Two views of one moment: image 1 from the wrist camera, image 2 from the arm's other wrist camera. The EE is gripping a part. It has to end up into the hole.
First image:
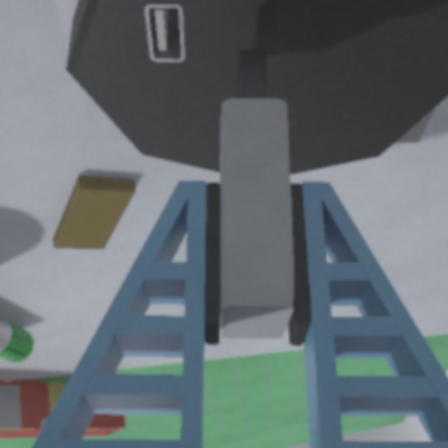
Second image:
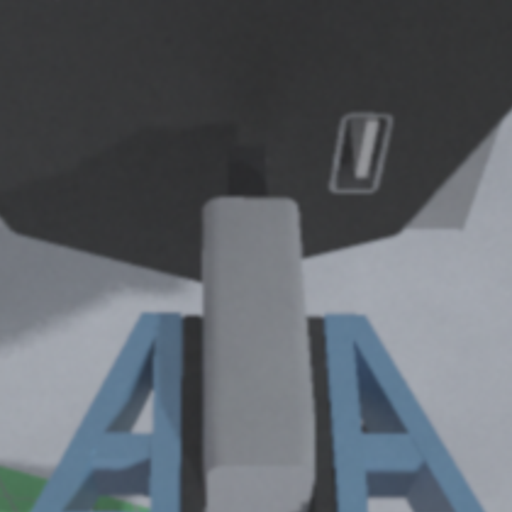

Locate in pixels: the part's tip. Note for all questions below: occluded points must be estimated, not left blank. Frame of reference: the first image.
(250, 70)
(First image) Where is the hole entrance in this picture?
(165, 34)
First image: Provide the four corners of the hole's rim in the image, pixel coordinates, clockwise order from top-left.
(147, 6), (178, 7), (181, 59), (153, 59)
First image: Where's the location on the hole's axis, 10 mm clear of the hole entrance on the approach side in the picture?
(163, 78)
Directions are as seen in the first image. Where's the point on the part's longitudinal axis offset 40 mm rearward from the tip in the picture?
(254, 284)
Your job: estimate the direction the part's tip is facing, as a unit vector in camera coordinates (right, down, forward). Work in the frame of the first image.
[0.01, -0.92, 0.39]
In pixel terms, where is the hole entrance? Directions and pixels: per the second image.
(360, 155)
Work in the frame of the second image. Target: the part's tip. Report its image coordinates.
(244, 181)
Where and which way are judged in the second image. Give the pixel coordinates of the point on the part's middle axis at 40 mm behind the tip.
(254, 457)
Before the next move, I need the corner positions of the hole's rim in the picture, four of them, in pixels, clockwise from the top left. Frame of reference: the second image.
(346, 117), (389, 117), (372, 189), (333, 189)
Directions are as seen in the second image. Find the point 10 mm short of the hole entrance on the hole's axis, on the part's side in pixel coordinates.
(366, 213)
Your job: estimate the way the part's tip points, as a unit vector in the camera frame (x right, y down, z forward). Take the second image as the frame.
[0.01, -0.82, 0.57]
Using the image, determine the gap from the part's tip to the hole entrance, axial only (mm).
6.5 mm
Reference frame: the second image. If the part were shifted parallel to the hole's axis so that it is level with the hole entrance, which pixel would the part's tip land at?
(243, 143)
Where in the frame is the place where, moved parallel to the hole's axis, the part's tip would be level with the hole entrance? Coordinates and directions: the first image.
(249, 42)
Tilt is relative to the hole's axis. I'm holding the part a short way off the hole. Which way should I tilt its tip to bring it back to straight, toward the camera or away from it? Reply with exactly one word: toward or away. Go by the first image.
away
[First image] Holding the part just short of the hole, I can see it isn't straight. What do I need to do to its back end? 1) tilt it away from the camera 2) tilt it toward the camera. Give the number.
2
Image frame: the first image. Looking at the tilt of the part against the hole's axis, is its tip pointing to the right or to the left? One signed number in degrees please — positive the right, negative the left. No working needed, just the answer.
0
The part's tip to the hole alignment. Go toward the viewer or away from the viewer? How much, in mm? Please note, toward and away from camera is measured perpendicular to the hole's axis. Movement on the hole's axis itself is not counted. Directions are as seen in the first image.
Toward, 1.7 mm
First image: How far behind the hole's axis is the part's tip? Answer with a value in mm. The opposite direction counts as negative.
1.7
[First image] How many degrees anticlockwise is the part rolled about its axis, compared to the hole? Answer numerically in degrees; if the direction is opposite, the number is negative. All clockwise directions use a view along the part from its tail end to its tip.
0
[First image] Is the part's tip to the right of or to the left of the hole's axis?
Right
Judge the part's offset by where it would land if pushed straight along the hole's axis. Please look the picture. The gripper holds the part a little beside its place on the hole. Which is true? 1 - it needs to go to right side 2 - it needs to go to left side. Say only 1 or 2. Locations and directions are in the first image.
2
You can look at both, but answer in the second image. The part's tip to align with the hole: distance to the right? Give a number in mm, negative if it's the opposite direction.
14.7
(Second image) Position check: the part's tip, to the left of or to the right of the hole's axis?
Left
